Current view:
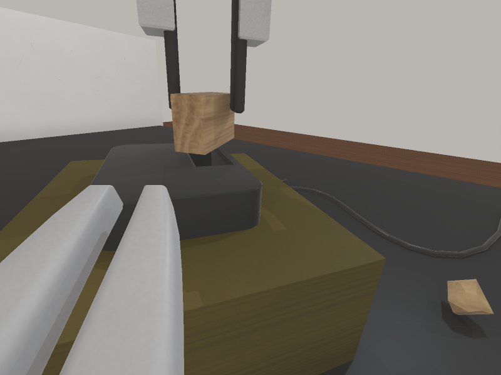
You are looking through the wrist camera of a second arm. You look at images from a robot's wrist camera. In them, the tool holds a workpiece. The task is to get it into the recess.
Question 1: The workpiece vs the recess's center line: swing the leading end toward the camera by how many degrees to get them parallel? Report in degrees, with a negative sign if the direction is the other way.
1
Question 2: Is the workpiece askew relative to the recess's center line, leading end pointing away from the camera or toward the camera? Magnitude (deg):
Away, 1 deg
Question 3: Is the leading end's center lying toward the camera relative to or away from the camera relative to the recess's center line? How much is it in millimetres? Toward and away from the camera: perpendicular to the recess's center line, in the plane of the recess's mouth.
Hard to tell from this view: somewhere between 11.0 mm toward and 1.0 mm away. I'd look again from closer, or from another side.
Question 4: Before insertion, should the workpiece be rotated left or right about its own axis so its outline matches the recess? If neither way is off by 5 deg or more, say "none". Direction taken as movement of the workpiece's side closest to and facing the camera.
Right
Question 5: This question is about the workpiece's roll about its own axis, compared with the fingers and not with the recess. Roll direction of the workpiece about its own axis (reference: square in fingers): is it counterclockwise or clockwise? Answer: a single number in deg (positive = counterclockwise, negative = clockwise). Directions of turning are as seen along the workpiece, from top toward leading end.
-30
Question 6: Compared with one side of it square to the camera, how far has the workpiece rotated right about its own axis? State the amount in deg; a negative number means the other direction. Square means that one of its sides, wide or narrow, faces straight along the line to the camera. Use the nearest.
-24
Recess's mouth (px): (205, 153)
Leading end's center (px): (208, 143)
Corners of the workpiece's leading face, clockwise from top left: (175, 151), (210, 135), (234, 138), (205, 155)
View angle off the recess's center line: 76 deg
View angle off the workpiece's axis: 77 deg
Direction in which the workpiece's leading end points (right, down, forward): [-0.05, 0.91, 0.40]
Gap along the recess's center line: 7.3 mm
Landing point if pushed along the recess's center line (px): (208, 154)
